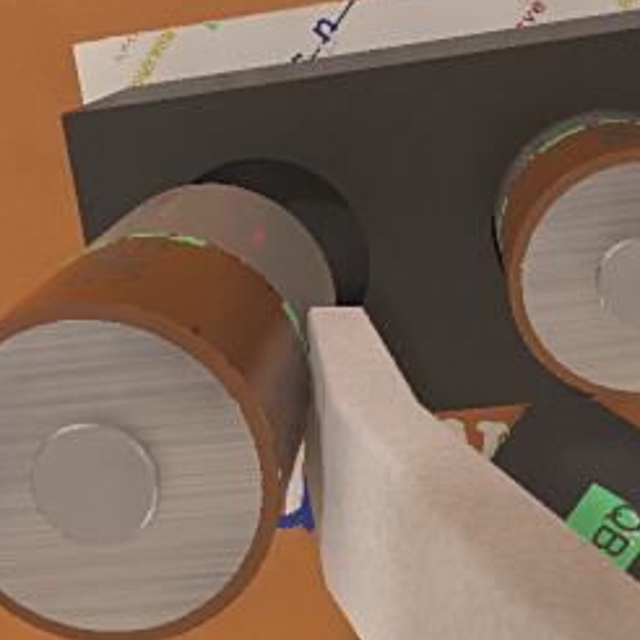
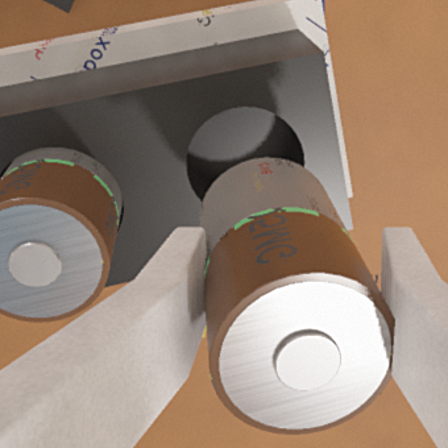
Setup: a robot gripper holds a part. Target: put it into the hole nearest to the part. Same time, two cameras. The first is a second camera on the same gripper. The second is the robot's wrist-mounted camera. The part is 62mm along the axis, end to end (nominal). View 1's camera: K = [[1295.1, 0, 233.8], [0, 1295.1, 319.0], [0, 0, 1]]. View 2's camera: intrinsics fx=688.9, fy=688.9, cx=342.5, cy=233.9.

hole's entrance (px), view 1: (261, 265)
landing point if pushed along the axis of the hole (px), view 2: (252, 173)
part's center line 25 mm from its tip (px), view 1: (176, 360)
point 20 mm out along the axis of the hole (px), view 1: (242, 296)
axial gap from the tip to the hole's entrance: 35.7 mm
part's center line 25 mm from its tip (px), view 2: (279, 265)
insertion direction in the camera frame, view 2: [-0.21, -0.41, 0.89]
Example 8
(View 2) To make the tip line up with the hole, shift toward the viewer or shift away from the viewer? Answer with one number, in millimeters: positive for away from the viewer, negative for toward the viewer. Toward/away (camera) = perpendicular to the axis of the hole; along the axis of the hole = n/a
-3.0
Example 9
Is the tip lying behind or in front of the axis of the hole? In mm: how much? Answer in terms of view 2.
3.0 mm behind
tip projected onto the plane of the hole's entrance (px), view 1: (250, 248)
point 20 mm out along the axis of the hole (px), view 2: (253, 188)
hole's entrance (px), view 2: (246, 165)
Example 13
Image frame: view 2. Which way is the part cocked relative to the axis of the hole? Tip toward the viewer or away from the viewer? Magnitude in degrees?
0.0°
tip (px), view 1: (212, 305)
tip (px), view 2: (266, 220)
